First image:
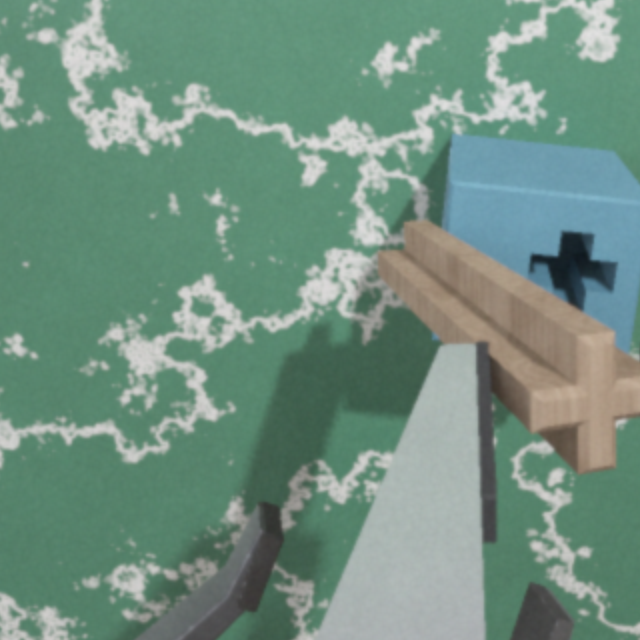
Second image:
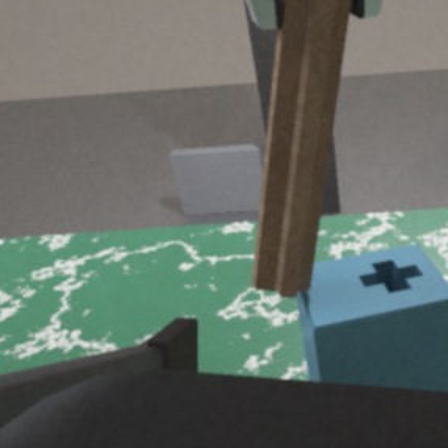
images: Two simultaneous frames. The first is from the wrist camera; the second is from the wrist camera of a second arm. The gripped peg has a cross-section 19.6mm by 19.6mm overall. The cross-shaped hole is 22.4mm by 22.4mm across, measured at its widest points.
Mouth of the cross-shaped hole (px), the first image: [572, 273]
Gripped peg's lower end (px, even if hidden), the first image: [415, 259]
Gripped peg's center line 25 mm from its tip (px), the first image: [443, 281]
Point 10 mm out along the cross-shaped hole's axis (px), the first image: [577, 288]
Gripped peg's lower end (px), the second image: [280, 289]
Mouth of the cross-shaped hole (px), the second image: [390, 275]
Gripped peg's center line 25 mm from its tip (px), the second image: [289, 219]
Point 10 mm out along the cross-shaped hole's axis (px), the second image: [389, 251]
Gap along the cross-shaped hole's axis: 2.9 mm
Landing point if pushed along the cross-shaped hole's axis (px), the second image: [281, 296]
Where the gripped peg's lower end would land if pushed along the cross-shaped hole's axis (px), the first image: [415, 255]
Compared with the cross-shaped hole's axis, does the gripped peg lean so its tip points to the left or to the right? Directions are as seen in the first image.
Left
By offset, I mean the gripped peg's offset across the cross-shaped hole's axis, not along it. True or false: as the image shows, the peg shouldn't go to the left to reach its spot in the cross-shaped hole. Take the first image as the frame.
True
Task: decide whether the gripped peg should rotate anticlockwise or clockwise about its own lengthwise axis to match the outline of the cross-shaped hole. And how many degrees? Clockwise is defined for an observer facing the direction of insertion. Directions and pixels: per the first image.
6.4° clockwise
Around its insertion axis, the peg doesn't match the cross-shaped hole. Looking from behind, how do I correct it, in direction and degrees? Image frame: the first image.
Clockwise by 6.4°
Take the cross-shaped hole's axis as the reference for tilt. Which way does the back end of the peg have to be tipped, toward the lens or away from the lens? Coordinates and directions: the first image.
Away from the lens
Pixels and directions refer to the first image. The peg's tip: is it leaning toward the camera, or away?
away
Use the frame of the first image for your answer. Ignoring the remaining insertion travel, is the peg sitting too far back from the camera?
No.
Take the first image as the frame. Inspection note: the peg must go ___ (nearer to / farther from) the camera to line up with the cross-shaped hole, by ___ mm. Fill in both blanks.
Farther from, 9.6 mm
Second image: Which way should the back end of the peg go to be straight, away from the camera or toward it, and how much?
Toward the camera, 12.9 degrees.
